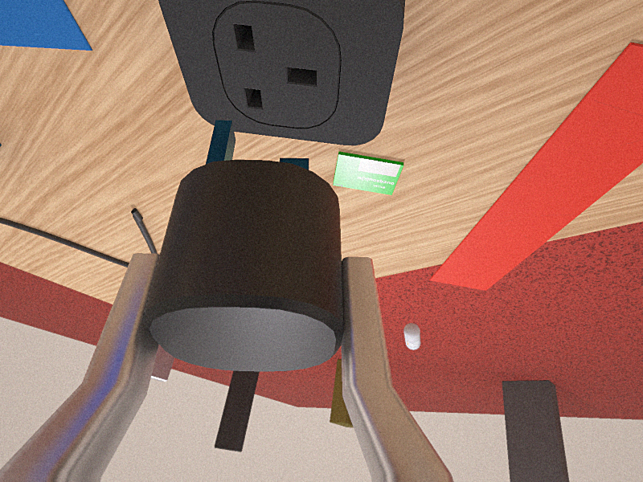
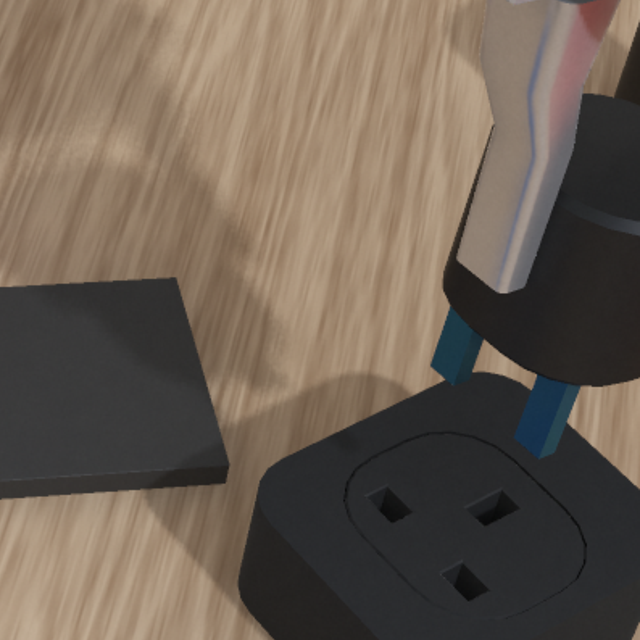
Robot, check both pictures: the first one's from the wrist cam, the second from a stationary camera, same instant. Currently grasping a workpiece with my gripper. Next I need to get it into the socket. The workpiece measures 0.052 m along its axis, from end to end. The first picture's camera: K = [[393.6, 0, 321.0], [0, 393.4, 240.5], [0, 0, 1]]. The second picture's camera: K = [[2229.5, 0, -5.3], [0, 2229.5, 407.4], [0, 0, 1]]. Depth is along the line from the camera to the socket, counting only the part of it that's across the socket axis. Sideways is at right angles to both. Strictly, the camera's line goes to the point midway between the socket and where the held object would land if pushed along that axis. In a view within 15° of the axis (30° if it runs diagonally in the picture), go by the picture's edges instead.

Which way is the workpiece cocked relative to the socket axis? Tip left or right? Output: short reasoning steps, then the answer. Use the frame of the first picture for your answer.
Tip at [267, 161]
50 mm back along its center line: [248, 335]
If it were straight, that would be at [217, 337]
The difference has a component of 28.1 px right
At about 4.82 px/mm, that's 28.1 / 4.82 = 5.8 mm
Its tail end leans asin(5.8 / 50) = 7° that way, so its tip points left
Final answer: left
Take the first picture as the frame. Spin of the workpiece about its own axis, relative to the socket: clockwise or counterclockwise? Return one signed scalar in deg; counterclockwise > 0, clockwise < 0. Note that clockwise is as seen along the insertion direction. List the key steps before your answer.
Across its tip, its midline runs from [225, 160] to [309, 162]
Matched to the socket, that would run from [225, 160] to [309, 162]
So it's rolled about 0°
Final answer: 0
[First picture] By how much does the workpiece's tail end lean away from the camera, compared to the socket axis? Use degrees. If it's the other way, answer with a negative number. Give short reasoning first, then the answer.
If it were straight, the workpiece would be seen about 51° from end-on
It's seen about 45° from end-on
Its tail end leans 51 - 45 = 6° towards the camera, so its tip points away from the camera
Final answer: -6
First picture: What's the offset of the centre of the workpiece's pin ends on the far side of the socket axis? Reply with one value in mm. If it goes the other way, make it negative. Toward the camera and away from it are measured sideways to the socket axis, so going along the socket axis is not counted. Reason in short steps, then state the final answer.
The first picture: tip at [267, 161], socket at [278, 74]
The second picture: tip at [527, 396], socket at [464, 522]
Let g be the gap along the axis, d the offset away from the first picture's camera, and s the offset to the right in the first picture
s ≈ 4.1 mm
In the first picture it looks 22.1 mm out along the axis: 0.63 g + 0.77 d - 0.02 s = 22.1
In the second picture it looks 25.1 mm out along the axis: 0.68 g - 0.58 d + 0.45 s = 25.1
Solving: g = 34.6 mm, d = 0.5 mm
Final answer: 0.5
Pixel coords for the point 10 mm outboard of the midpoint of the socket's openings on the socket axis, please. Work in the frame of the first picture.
[271, 95]
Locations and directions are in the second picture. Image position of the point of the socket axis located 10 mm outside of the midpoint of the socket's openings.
[475, 487]
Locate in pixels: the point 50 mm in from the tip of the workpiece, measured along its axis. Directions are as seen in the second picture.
[615, 166]
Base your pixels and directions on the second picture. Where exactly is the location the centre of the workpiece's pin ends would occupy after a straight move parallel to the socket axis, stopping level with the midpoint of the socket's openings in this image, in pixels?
[485, 520]
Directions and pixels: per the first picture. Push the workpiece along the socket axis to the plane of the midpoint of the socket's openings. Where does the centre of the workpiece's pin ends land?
[290, 80]
